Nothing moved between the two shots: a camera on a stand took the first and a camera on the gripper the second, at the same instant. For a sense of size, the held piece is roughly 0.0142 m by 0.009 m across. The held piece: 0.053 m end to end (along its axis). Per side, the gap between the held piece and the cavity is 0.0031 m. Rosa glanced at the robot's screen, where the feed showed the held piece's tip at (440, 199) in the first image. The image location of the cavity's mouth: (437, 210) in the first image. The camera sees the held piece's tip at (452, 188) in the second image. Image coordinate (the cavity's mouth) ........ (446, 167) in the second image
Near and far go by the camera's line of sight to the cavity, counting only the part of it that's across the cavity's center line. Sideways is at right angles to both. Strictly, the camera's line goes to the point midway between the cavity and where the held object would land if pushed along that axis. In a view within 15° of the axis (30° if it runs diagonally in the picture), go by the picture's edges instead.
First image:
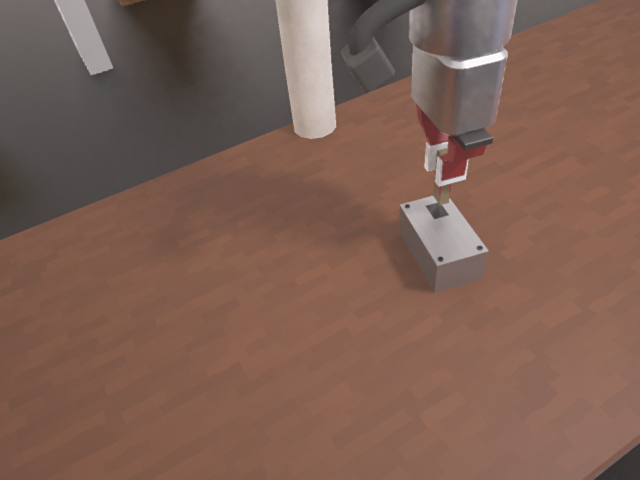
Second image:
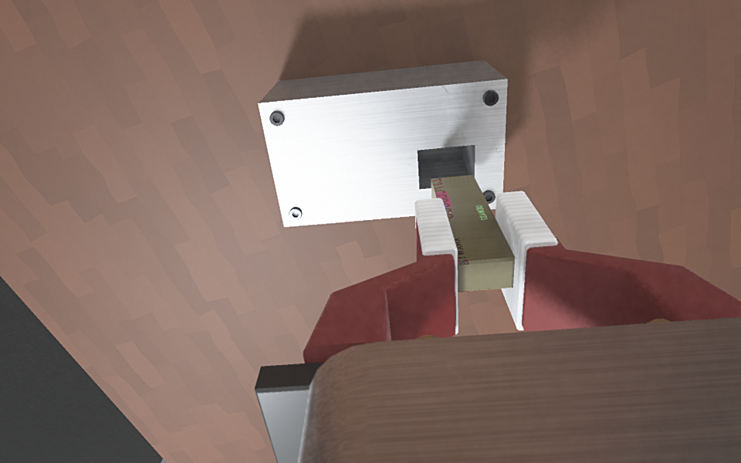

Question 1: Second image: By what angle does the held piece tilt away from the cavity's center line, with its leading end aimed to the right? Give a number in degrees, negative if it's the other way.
0

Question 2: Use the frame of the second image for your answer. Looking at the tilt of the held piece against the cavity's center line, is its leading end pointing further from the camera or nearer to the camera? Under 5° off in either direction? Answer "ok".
ok

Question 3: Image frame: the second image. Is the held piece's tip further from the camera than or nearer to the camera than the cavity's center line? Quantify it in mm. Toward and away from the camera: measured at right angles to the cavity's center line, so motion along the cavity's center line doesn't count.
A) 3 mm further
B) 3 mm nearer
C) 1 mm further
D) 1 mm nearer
A

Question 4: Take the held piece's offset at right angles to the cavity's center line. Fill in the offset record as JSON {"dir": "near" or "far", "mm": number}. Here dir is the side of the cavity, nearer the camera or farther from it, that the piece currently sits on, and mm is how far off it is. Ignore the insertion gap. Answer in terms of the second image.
{"dir": "far", "mm": 3}
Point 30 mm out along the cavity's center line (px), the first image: (439, 185)
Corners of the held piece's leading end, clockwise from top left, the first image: (433, 196), (441, 194), (447, 203), (439, 205)
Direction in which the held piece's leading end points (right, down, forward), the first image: [0.10, 0.70, 0.71]
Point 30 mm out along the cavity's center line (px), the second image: (459, 203)
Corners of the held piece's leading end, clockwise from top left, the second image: (432, 179), (471, 176), (471, 197), (433, 200)
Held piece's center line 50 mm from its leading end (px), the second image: (482, 270)
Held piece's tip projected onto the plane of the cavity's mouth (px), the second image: (447, 175)
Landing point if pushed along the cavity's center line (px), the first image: (439, 209)
